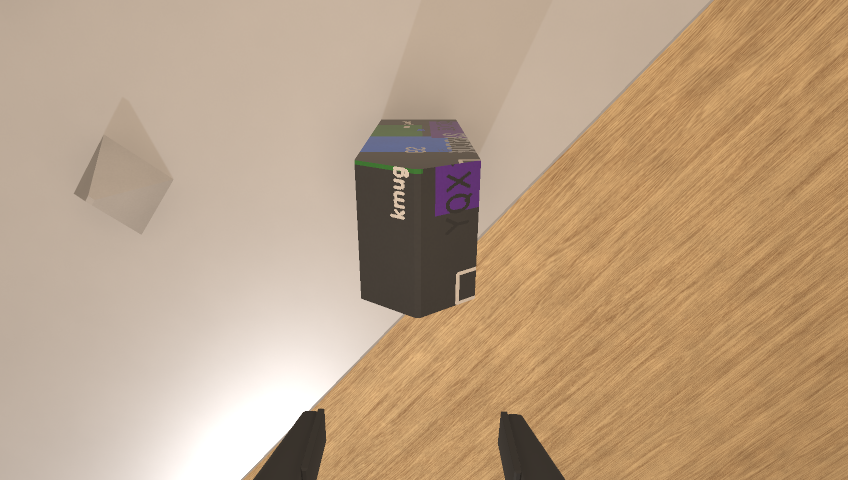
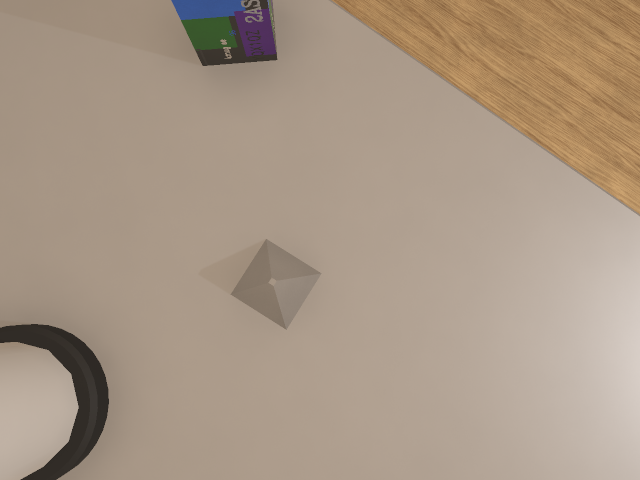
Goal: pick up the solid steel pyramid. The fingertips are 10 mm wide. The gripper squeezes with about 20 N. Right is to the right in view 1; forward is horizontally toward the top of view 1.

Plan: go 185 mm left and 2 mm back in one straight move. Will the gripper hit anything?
No
